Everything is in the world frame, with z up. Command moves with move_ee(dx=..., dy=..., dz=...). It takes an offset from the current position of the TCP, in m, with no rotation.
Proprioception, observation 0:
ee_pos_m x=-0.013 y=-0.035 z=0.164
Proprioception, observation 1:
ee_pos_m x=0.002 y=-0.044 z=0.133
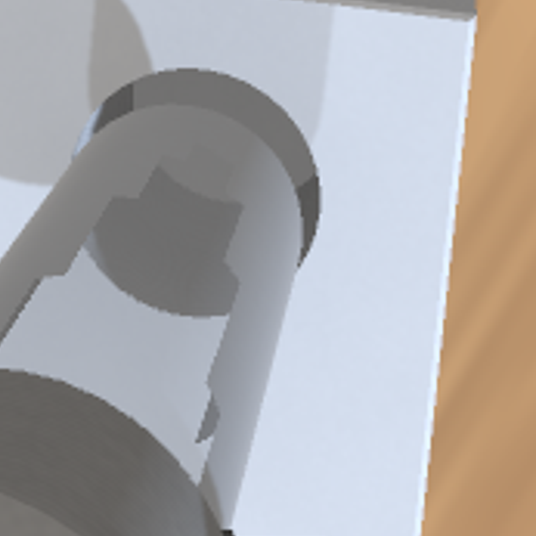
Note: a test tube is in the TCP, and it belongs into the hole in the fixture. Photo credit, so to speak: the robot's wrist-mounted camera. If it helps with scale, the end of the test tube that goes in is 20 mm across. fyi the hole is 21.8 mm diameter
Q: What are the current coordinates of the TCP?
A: x=0.002 y=-0.044 z=0.133
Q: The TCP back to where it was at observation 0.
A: move_ee(dx=-0.015, dy=0.009, dz=0.031)
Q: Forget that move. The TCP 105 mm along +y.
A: move_ee(dx=0.000, dy=0.105, dz=0.000)
